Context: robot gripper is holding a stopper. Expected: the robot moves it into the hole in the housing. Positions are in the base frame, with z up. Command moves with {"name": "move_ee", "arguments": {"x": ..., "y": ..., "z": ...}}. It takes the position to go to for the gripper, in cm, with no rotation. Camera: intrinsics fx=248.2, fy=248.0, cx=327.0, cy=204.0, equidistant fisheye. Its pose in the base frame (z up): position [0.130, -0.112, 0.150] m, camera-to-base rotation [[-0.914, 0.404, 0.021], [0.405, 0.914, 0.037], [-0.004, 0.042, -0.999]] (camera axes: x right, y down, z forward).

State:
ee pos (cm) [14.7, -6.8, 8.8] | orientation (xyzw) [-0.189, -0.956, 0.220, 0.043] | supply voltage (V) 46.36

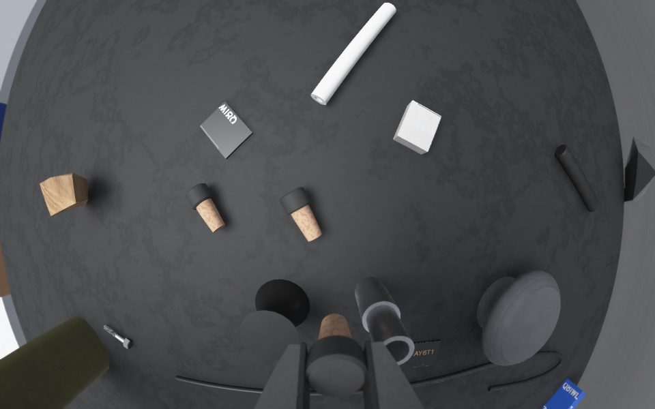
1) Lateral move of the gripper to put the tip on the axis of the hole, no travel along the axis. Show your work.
Now at [14.7, -6.8, 8.8]
Move by [-1.6, 2.5, 0.0]
x: 14.7 - 1.6 = 13.1
y: -6.8 + 2.5 = -4.3
z: 8.8 + 0.0 = 8.8
Answer: {"name": "move_ee", "arguments": {"x": 13.1, "y": -4.3, "z": 8.8}}
